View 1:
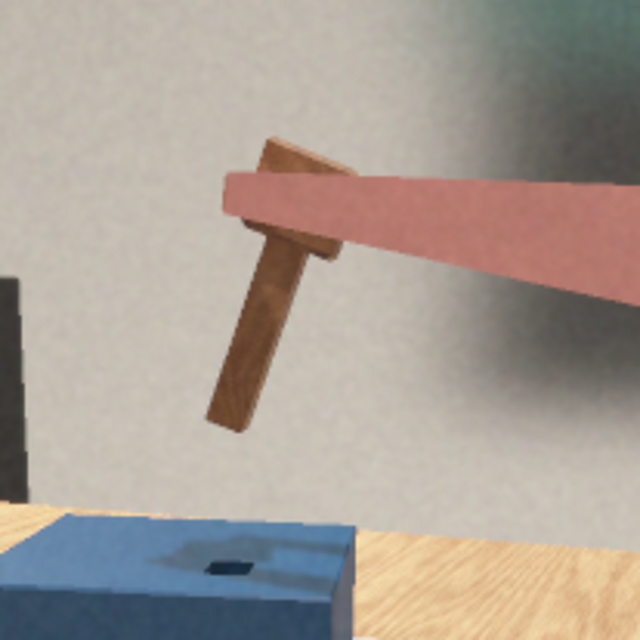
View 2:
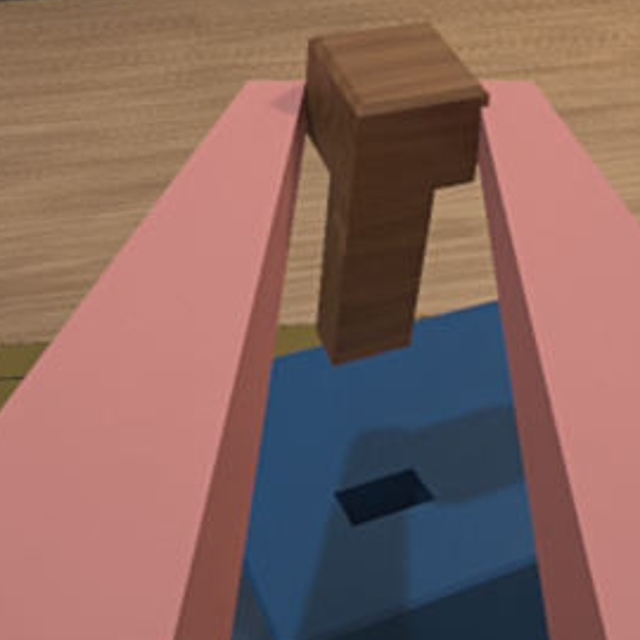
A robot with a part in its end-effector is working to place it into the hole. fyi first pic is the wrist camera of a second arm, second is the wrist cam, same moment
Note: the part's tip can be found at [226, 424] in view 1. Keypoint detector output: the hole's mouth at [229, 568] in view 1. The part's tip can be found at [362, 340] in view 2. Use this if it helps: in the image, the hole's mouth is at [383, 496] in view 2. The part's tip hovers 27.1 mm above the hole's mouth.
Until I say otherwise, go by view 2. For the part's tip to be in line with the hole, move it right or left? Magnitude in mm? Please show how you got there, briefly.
Tip at [362, 340], hole at [383, 496]
Gap along the axis ≈ 27.1 mm
Pushed straight in, it lands at [371, 498]
Its miss has a component of 12.1 px left
Scale that way ≈ 6.56 px/mm
Offset = 12.1 / 6.56 = 1.8 mm
Final answer: 1.8 mm right
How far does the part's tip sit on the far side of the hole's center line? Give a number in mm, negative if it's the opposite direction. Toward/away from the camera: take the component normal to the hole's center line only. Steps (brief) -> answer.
View 2: tip at [362, 340], hole at [383, 496]
View 1: tip at [226, 424], hole at [229, 568]
Let g be the gap along the axis, d the offset away from view 2's camera, and s the offset to the right in view 2
s ≈ -1.9 mm
In view 2 it looks 21.1 mm out along the axis: 0.79 g + 0.61 d = 21.1
In view 1 it looks -0.5 mm across the axis (right is positive): -0.88 d + 0.48 s = -0.5
Solving: g = 27.1 mm, d = -0.5 mm
Final answer: -0.5
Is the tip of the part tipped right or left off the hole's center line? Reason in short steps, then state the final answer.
Tip at [362, 340]
30 mm back along its center line: [382, 179]
If it were straight, that would be at [351, 145]
The difference has a component of 29.0 px right
At about 7.46 px/mm, that's 29.0 / 7.46 = 3.9 mm
Its tail end leans asin(3.9 / 30) = 7° that way, so its tip points left
Final answer: left
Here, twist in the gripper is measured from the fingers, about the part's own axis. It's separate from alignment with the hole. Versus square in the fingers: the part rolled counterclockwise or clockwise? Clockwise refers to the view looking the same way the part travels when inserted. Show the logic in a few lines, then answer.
Across its tip, its midline runs from [323, 350] to [400, 330]
Square in the fingers, that would run from [321, 337] to [403, 343]
So it's rolled about 23° counterclockwise
Final answer: counterclockwise
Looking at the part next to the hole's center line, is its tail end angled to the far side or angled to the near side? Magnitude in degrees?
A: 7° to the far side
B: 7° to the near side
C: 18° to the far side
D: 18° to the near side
D
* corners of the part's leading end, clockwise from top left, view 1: [204, 420], [213, 415], [248, 429], [240, 434]
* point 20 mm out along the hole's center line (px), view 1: [229, 462]
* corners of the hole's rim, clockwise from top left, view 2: [332, 492], [412, 467], [435, 499], [352, 527]
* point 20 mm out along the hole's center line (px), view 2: [377, 380]
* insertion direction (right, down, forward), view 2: [0.04, 0.96, 0.26]
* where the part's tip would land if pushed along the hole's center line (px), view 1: [226, 569]
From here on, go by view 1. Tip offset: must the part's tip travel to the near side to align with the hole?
no
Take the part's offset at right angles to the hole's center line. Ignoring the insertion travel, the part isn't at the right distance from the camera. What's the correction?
Move it farther from the camera.
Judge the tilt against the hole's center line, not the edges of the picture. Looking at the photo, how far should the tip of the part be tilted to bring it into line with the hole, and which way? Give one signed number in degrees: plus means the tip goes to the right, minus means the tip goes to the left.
19°
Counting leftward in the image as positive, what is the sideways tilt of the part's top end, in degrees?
-19°
